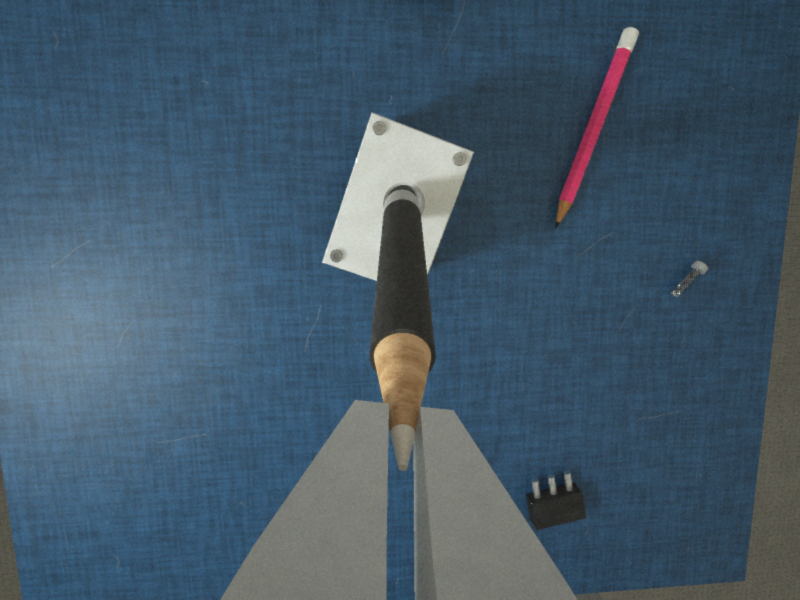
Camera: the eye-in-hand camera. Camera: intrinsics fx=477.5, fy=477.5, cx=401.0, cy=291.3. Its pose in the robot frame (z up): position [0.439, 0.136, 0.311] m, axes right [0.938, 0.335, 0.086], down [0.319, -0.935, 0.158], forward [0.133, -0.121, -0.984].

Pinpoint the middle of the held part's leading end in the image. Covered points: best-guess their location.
(402, 206)
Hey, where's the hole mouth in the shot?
(404, 203)
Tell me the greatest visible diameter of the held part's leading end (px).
31
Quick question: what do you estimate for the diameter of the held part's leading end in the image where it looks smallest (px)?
30
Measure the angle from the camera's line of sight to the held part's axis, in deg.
18
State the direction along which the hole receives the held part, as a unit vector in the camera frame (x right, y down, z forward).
[-0.06, -0.22, 0.97]
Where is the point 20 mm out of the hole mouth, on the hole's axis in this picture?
(407, 205)
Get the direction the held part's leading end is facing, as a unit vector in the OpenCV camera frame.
[0.00, -0.48, 0.88]
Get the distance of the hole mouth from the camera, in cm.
23.0 cm
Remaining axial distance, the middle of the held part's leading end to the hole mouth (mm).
Can't tell exactly when looking along the axis: roughly 0 to 10 mm. A look from the side would settle it.
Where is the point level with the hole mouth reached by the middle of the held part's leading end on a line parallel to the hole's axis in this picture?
(401, 205)
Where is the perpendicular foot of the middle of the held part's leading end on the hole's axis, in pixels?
(405, 204)
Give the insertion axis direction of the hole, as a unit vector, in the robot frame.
[0.00, 0.07, -1.00]
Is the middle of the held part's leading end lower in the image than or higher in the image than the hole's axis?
Lower
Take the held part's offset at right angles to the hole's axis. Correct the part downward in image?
No
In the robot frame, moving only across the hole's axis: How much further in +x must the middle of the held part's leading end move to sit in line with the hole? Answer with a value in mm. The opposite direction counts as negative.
1
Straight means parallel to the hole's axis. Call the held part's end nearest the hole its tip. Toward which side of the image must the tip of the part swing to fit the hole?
Left
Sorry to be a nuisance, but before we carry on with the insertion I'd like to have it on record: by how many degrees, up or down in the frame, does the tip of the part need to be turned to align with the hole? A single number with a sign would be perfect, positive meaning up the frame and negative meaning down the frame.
-15°
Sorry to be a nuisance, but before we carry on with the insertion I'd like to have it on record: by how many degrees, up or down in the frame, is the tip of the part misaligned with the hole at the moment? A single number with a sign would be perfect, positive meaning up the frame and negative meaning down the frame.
+15°
